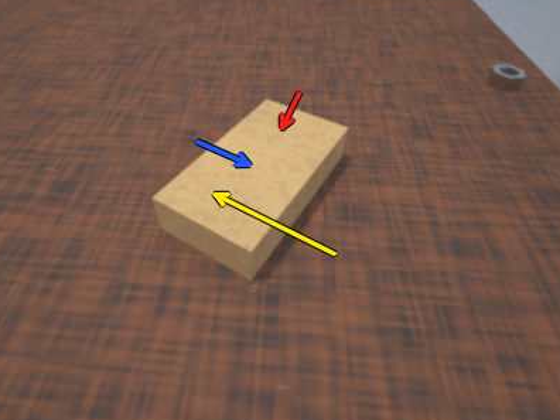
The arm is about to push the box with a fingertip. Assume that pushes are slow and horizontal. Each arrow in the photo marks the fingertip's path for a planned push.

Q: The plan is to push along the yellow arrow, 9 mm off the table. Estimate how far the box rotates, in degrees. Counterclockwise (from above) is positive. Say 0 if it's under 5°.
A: -40
